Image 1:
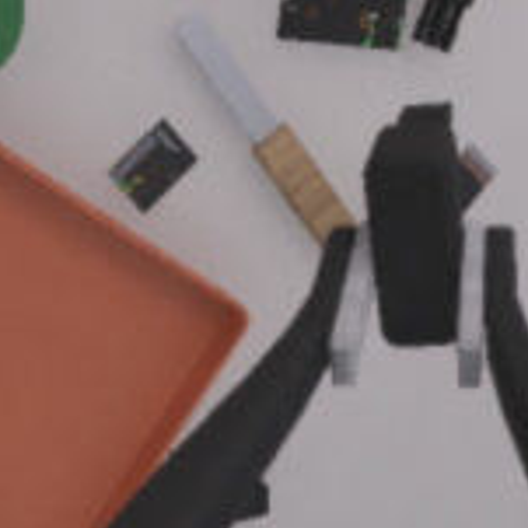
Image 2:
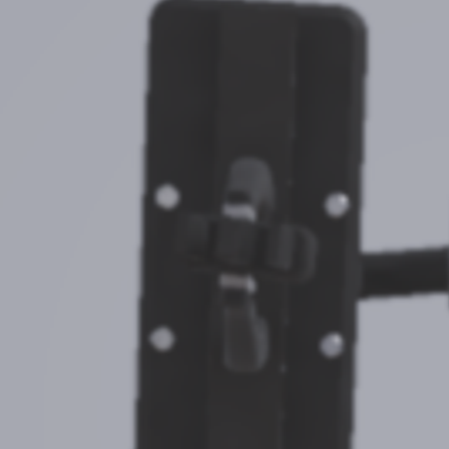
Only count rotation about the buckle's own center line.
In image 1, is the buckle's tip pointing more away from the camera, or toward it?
away
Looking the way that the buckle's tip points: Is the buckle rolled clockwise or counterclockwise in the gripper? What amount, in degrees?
counterclockwise, 4°
